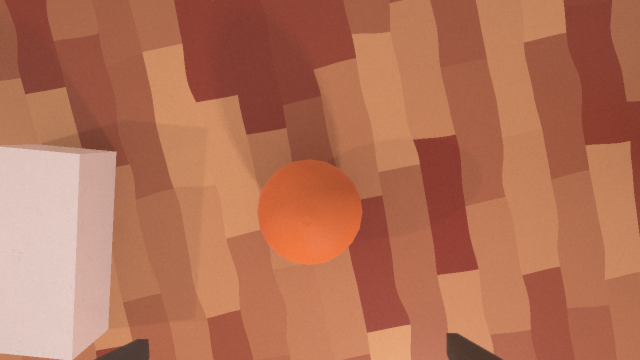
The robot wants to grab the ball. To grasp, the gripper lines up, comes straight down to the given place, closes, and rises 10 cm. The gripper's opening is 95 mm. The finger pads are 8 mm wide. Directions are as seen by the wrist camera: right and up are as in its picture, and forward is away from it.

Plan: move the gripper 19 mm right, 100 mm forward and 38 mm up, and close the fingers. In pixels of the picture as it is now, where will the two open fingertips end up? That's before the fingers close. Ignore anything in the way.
[253, 209] and [427, 204]

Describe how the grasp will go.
It's held firmly, and lifts cleanly.
